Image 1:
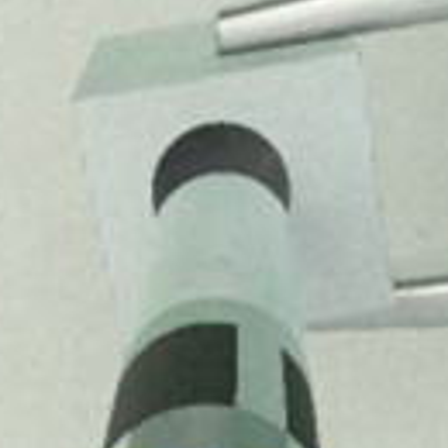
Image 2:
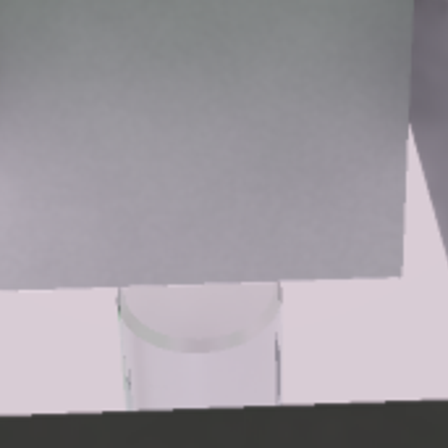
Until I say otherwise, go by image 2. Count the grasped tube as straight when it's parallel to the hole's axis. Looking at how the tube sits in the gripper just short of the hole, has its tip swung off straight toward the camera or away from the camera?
Its tip has swung 3° toward the camera.
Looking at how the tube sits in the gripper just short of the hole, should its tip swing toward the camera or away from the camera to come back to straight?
Its tip should swing 3° away from the camera.
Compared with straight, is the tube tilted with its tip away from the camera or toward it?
It's tilted with its tip toward the camera.
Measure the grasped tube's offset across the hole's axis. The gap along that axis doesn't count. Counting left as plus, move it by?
3.0 mm
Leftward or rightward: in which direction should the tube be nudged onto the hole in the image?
Leftward
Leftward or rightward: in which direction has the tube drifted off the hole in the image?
Rightward
